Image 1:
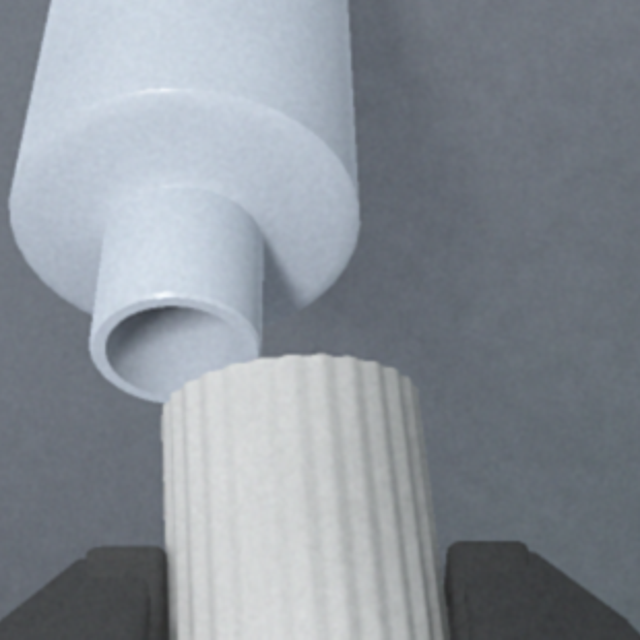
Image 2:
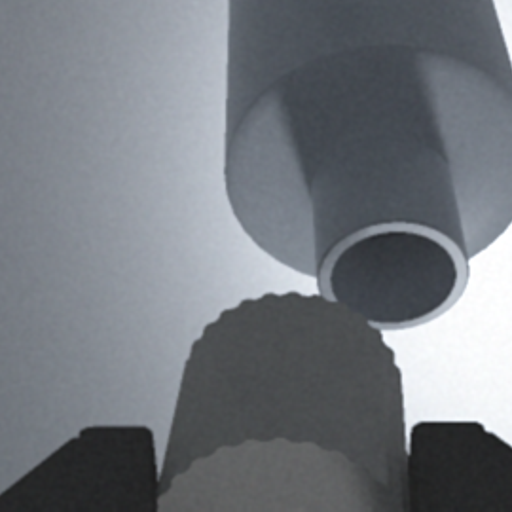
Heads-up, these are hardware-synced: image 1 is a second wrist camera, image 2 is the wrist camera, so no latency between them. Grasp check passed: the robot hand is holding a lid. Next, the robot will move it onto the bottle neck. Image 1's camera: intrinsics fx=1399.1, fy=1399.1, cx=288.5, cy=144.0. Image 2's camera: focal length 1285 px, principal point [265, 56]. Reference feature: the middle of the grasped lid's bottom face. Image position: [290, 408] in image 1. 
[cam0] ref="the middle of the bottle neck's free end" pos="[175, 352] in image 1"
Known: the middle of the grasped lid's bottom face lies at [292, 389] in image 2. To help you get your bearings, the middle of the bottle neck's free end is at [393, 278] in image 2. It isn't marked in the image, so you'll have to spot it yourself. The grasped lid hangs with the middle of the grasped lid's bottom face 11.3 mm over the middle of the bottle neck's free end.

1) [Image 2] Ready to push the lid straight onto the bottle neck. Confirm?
Not yet. Swing the lid's tail end 2.8° right and 15.7° away from the camera, pivoting on its leading end. Move the lid 12 mm right and 4 mm toward the camera. Then push it straight on.
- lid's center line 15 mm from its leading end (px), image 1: [303, 567]
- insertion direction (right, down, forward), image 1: [0.00, -0.67, 0.75]
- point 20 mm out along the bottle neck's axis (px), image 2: [411, 417]
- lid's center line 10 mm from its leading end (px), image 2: [288, 444]
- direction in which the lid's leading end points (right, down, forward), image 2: [0.06, -0.32, 0.94]
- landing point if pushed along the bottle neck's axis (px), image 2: [289, 313]
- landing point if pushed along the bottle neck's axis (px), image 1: [290, 317]
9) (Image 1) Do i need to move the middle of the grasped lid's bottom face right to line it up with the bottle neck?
no
